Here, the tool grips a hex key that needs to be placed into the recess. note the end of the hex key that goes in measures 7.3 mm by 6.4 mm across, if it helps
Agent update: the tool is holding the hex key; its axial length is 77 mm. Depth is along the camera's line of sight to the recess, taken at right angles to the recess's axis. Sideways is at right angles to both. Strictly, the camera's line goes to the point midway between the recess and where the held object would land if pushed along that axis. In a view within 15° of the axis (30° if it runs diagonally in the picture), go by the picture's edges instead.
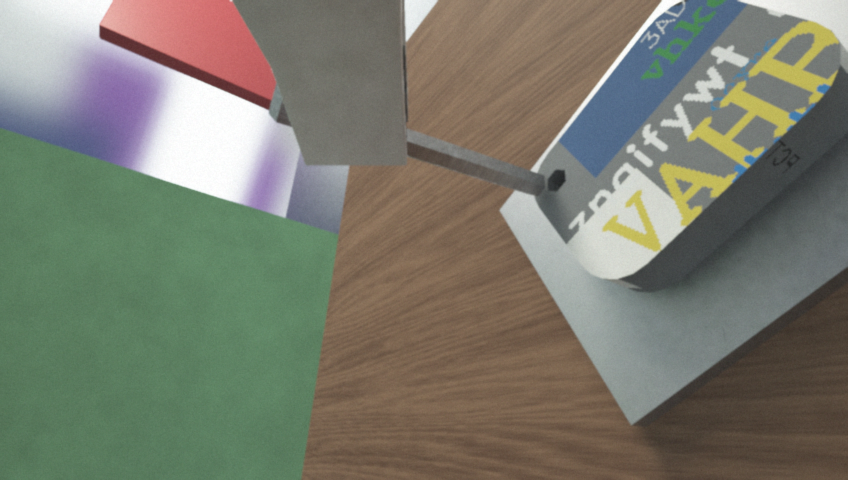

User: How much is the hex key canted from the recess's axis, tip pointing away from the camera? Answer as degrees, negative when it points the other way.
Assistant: -1
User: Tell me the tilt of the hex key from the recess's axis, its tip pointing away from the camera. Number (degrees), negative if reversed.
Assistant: -1
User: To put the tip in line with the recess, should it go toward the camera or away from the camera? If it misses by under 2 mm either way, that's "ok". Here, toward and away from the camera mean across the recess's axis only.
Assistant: Toward
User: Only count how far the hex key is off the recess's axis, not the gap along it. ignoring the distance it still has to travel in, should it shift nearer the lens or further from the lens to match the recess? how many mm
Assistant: nearer the lens, 3.5 mm
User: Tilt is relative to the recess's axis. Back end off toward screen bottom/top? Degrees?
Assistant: Toward screen bottom, 6°
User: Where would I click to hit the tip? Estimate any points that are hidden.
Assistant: [538, 185]
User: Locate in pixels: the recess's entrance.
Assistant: [556, 180]
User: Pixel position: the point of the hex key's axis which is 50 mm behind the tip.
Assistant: [383, 135]
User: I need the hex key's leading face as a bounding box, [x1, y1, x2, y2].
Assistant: [531, 176, 545, 195]
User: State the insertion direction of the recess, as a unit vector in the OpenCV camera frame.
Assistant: [0.83, 0.29, 0.48]
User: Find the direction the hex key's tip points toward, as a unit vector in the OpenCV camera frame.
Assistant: [0.88, 0.20, 0.43]
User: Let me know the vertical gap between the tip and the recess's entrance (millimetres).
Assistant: 2.0 mm
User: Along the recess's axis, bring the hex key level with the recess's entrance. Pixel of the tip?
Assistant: [543, 188]
